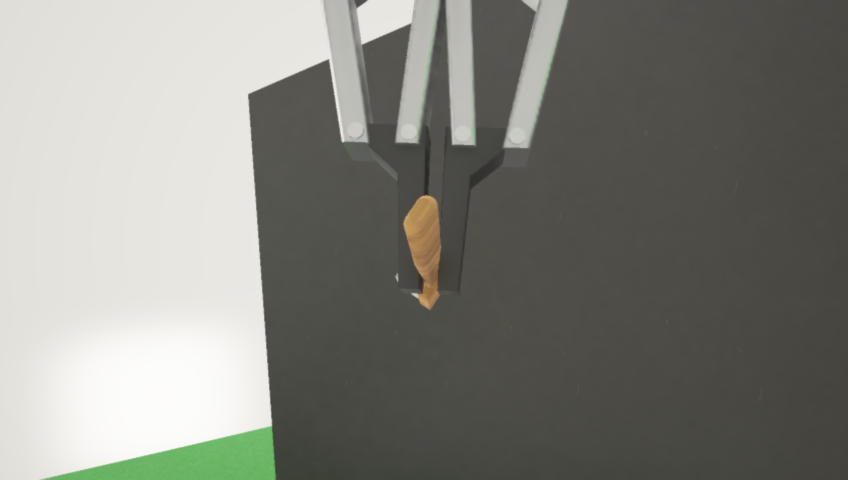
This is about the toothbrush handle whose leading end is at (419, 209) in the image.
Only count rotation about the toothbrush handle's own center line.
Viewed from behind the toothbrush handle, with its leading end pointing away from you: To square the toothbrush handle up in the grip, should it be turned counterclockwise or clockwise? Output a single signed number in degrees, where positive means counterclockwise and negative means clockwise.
-30
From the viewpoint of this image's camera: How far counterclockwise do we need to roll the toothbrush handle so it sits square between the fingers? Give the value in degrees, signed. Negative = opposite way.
30
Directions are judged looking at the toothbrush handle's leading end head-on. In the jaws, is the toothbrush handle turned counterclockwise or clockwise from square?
Clockwise
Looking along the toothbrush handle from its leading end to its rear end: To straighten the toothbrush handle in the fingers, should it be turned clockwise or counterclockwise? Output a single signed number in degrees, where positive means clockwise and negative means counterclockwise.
-30
